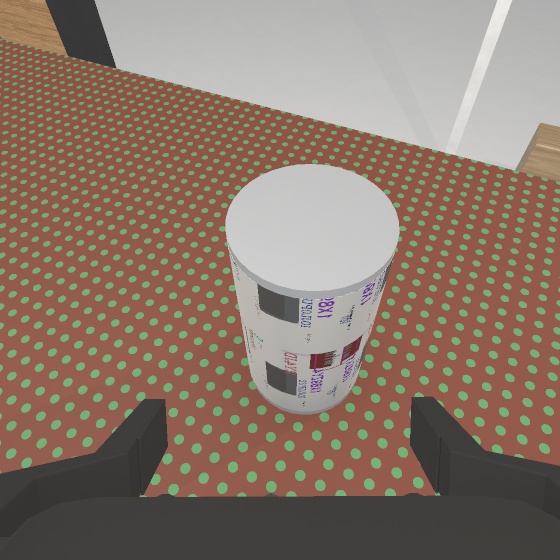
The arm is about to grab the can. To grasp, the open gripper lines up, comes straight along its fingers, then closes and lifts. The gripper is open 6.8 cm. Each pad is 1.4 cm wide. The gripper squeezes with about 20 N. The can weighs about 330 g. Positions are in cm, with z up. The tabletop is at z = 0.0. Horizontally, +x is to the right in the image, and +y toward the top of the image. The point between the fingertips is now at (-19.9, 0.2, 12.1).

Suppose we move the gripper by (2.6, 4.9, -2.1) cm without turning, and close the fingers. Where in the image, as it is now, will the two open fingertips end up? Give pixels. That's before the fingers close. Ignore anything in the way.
(265, 312) and (443, 310)

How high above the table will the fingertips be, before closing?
10.0 cm

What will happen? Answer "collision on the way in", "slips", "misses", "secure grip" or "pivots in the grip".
collision on the way in

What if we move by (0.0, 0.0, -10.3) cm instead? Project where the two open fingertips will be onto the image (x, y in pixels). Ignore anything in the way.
(216, 494) and (361, 493)

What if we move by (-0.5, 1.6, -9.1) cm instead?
(204, 452) and (350, 451)

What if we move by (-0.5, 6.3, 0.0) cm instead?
(179, 249) and (365, 247)

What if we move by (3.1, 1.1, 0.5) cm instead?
(278, 378) and (519, 376)
